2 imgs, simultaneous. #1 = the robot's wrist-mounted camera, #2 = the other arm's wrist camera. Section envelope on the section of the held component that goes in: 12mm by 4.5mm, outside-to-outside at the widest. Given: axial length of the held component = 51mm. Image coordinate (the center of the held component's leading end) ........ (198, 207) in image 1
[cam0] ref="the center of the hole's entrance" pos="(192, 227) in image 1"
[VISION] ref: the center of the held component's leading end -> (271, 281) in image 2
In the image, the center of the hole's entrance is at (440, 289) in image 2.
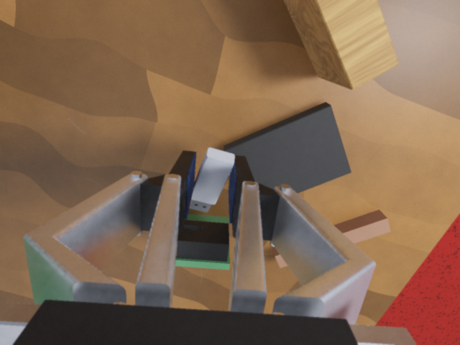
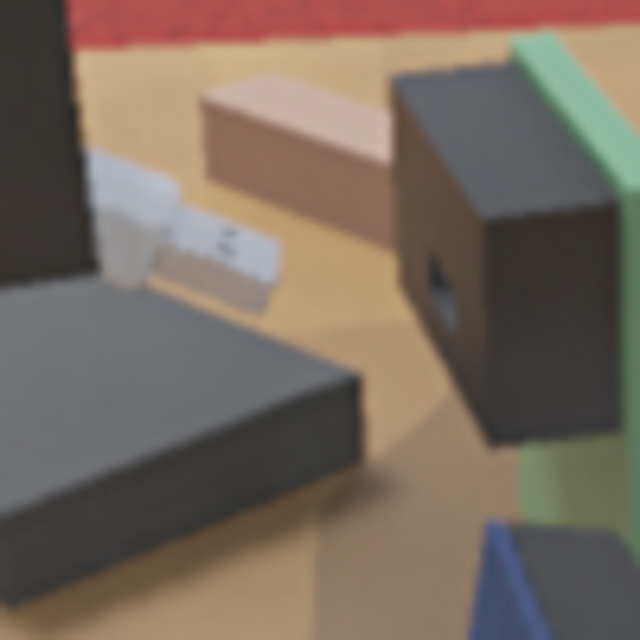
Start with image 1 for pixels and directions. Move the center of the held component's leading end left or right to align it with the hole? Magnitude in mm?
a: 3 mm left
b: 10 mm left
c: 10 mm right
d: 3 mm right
a
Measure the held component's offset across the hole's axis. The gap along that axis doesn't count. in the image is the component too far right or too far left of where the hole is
too far right
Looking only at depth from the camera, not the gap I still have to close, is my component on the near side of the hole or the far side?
It's on the near side.
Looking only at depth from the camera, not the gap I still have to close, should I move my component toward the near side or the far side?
Toward the far side.
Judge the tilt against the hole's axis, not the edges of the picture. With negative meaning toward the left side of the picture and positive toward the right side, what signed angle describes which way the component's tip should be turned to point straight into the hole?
+10.3°
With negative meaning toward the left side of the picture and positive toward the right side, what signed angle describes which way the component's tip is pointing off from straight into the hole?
-10.3°
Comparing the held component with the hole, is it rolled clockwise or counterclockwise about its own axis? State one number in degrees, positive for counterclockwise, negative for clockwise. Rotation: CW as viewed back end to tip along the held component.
-0.1
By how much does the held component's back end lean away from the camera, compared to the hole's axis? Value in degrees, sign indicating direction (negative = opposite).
-26.7
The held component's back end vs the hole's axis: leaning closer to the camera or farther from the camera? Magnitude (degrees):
26.7° closer
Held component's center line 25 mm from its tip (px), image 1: (208, 185)
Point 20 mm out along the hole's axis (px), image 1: (194, 201)
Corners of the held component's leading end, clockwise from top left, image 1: (190, 202), (208, 207), (207, 212), (189, 208)
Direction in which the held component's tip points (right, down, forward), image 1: [-0.30, 0.61, 0.73]
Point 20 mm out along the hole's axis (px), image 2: (246, 313)
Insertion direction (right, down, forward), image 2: [0.99, -0.13, 0.07]
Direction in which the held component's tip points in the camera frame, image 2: [0.93, 0.36, 0.10]
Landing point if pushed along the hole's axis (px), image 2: (433, 260)
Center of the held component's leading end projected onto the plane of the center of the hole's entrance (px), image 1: (197, 229)
